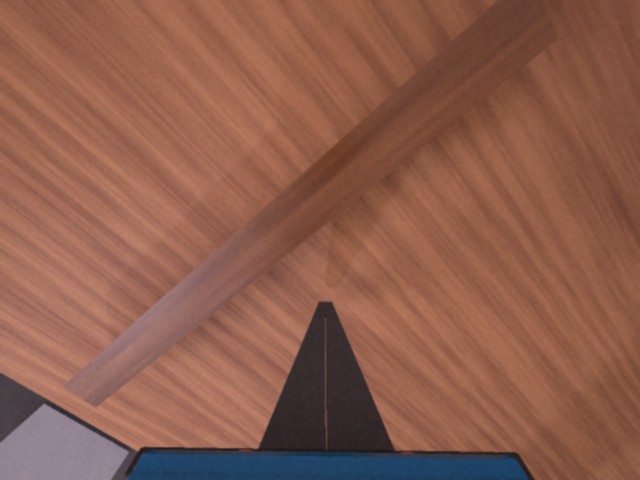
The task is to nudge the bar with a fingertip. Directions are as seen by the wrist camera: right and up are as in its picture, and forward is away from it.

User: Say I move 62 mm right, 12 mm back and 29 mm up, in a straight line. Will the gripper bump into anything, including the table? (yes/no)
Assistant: no

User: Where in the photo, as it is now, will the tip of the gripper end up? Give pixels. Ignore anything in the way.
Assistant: (456, 252)

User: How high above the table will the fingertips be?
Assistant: 9 mm

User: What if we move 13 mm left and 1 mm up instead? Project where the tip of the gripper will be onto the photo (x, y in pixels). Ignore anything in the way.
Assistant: (301, 306)

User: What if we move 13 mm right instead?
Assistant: (350, 307)

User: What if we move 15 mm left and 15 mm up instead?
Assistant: (297, 278)
